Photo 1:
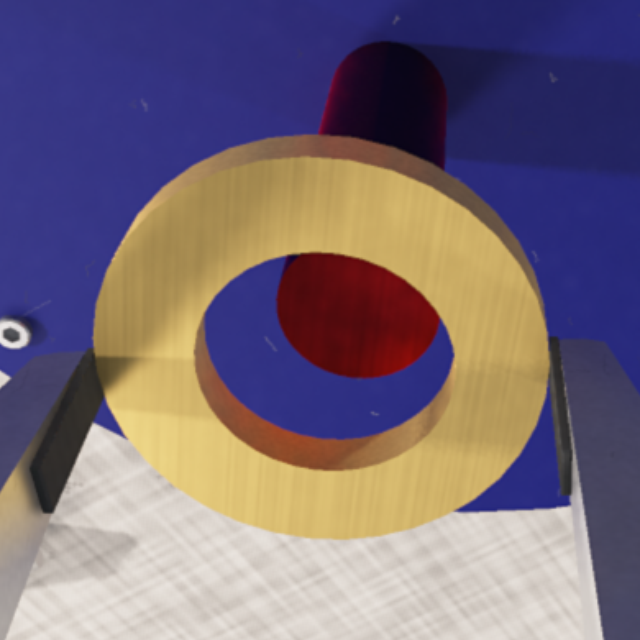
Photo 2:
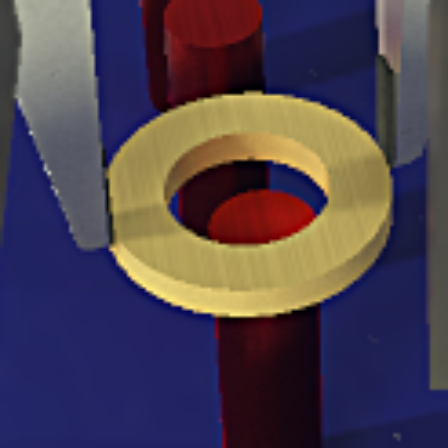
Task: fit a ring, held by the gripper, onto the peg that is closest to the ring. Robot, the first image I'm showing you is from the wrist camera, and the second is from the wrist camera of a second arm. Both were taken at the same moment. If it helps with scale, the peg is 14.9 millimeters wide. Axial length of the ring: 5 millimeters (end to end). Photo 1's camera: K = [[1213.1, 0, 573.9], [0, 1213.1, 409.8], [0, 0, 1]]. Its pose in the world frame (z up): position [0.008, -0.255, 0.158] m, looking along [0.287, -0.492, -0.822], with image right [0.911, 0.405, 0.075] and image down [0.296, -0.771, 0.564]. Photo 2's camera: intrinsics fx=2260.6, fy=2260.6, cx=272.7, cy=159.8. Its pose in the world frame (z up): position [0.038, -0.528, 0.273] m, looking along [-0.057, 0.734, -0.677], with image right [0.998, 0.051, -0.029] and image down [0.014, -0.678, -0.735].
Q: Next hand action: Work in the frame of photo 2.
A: It's lined up and straight, so slide it straight on.

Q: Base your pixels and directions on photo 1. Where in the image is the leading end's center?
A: (331, 338)

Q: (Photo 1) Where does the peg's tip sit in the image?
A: (358, 310)

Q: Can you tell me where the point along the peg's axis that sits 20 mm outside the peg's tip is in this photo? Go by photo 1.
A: (340, 438)

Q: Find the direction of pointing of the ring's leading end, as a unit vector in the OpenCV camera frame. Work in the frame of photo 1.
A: [-0.08, -0.56, 0.83]

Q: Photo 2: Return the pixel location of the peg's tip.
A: (263, 227)

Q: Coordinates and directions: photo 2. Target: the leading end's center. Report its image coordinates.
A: (248, 214)

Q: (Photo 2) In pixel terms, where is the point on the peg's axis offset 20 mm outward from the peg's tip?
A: (258, 117)

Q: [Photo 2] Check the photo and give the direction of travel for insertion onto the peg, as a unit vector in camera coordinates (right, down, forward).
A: [0.03, 0.74, 0.68]

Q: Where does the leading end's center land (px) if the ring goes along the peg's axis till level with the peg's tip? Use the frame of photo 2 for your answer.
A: (249, 235)

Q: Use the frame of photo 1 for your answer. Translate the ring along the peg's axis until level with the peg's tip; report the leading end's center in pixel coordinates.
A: (335, 316)
